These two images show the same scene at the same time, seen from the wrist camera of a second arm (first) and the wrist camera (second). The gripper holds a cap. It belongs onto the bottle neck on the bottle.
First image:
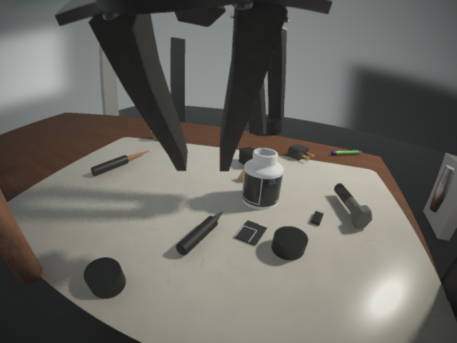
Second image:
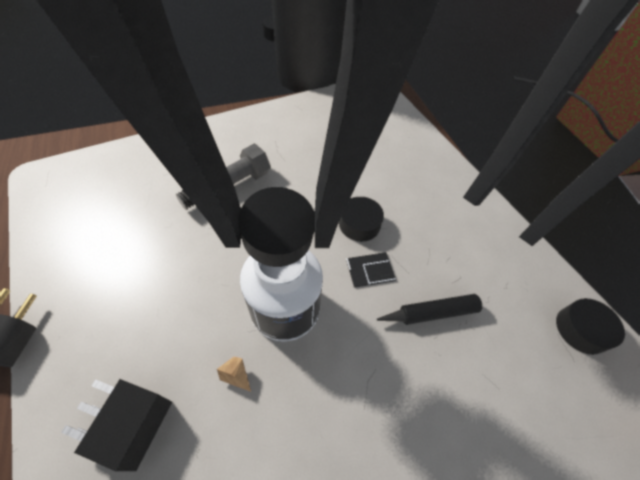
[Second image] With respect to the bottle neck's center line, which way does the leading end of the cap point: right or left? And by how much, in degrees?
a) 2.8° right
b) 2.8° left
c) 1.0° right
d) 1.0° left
b
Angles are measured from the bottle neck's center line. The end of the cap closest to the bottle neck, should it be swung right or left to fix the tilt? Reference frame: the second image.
It should be swung right.
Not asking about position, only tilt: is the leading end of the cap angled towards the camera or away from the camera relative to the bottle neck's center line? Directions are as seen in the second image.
Away
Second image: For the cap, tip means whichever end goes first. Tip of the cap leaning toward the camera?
No
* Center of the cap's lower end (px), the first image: (267, 132)
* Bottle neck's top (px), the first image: (265, 152)
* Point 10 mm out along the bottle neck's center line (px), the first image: (266, 144)
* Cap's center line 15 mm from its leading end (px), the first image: (266, 119)
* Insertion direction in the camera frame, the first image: [-0.03, 0.90, 0.43]
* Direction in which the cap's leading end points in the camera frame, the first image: [0.12, 0.92, 0.38]
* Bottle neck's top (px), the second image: (280, 259)
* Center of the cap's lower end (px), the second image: (277, 234)
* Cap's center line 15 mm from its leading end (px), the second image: (277, 219)
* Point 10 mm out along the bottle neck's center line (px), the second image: (279, 249)
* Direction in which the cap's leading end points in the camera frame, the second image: [-0.10, 0.41, 0.90]
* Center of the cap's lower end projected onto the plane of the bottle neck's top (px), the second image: (280, 259)
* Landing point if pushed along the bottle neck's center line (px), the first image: (265, 152)
